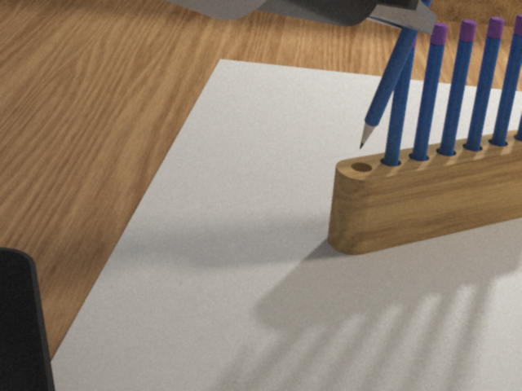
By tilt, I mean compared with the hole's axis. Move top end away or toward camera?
away

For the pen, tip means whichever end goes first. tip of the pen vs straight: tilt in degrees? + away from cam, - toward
+13°

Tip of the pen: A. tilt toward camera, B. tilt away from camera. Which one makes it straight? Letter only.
A

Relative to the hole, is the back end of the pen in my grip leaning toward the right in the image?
Yes

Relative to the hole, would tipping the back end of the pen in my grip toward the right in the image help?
No

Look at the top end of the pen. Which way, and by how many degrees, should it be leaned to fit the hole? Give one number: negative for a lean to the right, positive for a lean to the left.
+12°

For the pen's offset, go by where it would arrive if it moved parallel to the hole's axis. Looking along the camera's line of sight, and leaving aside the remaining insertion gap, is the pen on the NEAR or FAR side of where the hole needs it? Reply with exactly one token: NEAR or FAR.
NEAR

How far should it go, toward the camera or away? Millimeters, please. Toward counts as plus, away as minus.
-2.2 mm

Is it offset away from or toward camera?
Toward

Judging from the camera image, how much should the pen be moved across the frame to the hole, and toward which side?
2.2 mm toward the right

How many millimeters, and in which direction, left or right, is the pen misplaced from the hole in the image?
2.2 mm, left

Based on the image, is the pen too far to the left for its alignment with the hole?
Yes
